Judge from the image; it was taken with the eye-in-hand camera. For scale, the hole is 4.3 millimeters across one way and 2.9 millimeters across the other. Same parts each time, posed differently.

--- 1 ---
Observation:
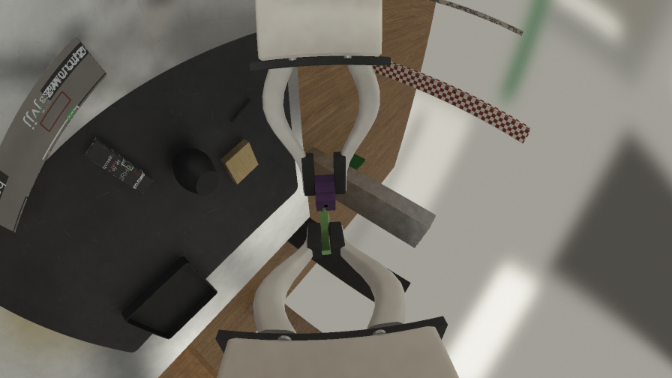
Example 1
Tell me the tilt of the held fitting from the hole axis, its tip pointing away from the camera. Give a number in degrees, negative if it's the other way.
0

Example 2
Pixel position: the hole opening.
[325, 206]

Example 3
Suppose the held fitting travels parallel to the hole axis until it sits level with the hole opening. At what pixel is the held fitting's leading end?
[323, 204]

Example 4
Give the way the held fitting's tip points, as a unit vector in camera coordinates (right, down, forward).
[-0.07, -0.85, 0.52]

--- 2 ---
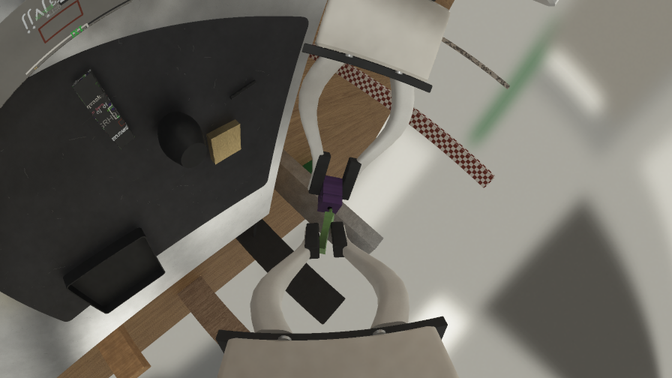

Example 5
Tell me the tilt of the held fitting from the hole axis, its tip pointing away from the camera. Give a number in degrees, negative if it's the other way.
3

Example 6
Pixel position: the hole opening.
[329, 208]

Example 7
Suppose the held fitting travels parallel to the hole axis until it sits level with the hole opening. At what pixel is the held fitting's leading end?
[331, 208]

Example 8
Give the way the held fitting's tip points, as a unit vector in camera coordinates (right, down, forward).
[0.21, -0.79, 0.57]

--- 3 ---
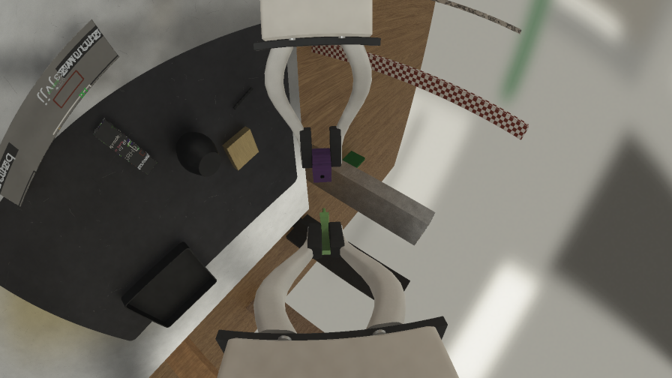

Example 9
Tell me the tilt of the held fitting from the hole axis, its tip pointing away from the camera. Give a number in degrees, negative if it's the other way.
0

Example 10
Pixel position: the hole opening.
[322, 176]

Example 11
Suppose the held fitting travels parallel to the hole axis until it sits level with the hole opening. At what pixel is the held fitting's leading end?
[322, 176]

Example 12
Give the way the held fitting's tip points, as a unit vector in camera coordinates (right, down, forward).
[-0.07, -0.85, 0.52]

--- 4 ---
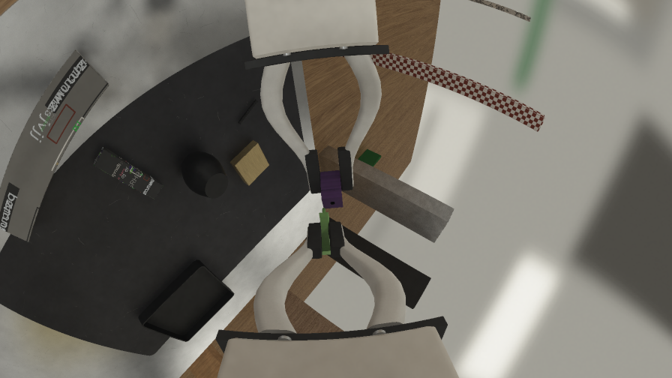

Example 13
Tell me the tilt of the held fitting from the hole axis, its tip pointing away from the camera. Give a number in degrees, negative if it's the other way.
-2

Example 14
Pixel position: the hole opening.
[332, 203]

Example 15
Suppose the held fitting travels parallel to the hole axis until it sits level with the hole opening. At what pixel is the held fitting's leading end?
[323, 205]

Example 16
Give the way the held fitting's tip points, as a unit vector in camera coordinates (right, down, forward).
[-0.07, -0.87, 0.48]

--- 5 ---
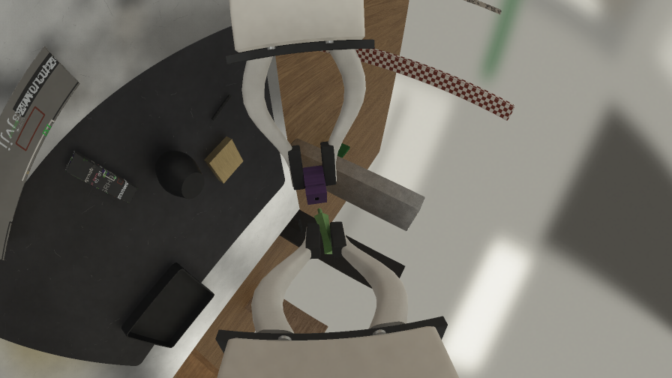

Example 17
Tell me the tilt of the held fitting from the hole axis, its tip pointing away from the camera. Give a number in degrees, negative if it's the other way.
-3

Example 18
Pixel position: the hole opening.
[317, 198]

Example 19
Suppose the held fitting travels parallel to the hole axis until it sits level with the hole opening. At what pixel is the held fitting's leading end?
[318, 201]

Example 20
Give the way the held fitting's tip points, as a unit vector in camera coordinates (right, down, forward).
[-0.28, -0.87, 0.41]

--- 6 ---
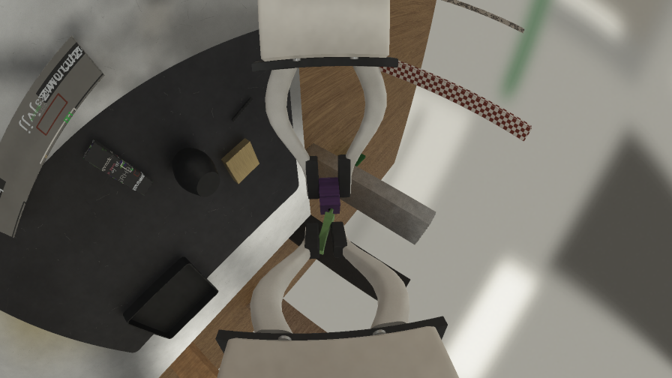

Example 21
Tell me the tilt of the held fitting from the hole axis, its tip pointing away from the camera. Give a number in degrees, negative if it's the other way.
0

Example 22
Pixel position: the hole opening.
[330, 209]

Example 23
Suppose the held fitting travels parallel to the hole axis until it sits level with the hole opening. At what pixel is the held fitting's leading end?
[331, 208]

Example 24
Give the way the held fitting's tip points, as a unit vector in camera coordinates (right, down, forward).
[0.27, -0.84, 0.47]

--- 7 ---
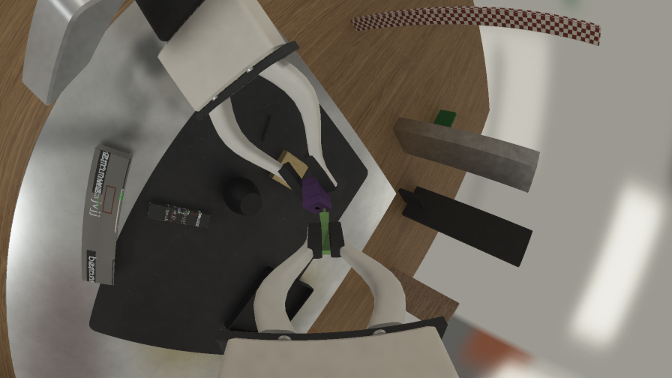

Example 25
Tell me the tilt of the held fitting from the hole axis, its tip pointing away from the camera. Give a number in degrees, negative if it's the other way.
3

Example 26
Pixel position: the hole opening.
[317, 208]

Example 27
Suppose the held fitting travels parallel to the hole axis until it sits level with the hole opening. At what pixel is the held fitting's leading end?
[323, 207]

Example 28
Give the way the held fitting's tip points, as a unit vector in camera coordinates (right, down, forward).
[-0.07, -0.85, 0.52]

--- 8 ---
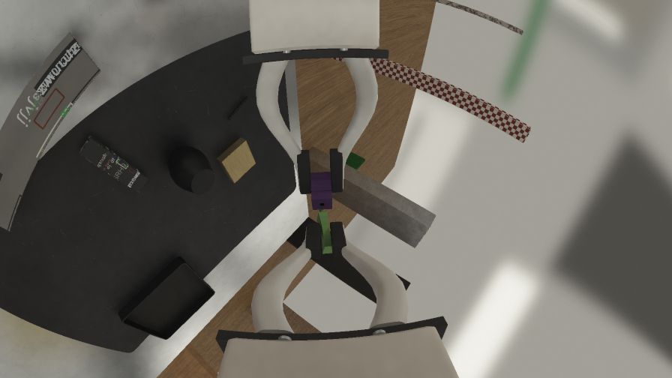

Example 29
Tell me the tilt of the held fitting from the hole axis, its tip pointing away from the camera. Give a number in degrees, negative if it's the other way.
10

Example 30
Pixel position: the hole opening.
[322, 204]

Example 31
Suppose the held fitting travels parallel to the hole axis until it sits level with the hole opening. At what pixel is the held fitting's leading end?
[320, 208]

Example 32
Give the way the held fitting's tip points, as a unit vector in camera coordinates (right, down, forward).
[-0.19, -0.74, 0.64]
